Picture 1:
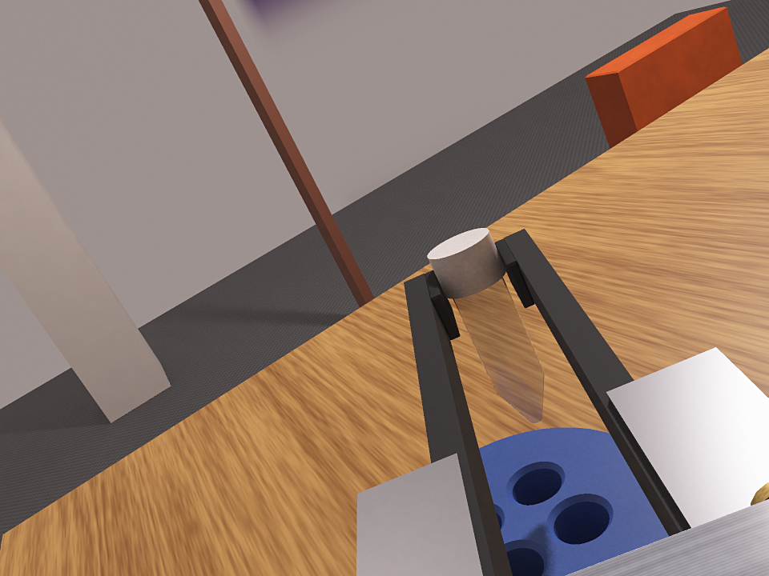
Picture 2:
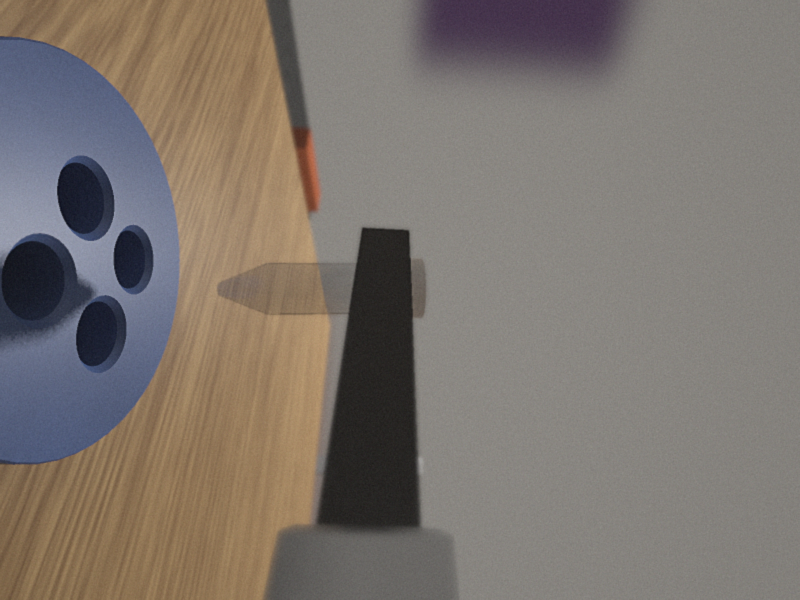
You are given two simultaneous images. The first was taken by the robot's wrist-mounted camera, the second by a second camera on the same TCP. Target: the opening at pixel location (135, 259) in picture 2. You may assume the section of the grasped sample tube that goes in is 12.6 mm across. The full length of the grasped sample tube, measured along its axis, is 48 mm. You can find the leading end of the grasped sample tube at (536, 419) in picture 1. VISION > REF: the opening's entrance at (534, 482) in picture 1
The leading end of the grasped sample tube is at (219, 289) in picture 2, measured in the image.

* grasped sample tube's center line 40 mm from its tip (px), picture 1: (472, 276)
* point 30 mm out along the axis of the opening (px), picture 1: (490, 388)
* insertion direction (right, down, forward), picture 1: [0.42, 0.84, 0.34]
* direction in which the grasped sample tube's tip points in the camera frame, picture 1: [0.42, 0.87, 0.26]
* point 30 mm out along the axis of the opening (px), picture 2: (269, 265)
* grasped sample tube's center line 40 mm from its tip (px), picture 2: (387, 288)
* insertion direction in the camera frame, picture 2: [-1.00, -0.04, -0.04]
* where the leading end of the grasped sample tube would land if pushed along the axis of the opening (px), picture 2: (143, 286)
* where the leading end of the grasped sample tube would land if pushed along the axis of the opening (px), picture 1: (561, 473)
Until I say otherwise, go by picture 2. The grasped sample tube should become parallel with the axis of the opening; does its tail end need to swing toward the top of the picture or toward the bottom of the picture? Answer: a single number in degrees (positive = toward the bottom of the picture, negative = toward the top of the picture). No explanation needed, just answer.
+2.4
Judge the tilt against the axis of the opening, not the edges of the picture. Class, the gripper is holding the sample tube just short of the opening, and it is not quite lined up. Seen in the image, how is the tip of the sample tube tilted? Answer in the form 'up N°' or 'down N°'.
down 2.4°
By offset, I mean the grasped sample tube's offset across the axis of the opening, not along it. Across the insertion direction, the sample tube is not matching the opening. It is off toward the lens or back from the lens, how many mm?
Back from the lens, 3.7 mm.
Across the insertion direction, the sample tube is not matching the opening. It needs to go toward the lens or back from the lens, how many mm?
Toward the lens, 3.7 mm.
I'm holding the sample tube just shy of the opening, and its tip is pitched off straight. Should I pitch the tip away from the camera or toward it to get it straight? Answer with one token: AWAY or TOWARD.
AWAY
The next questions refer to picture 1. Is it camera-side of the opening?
Yes.
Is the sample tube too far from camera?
No
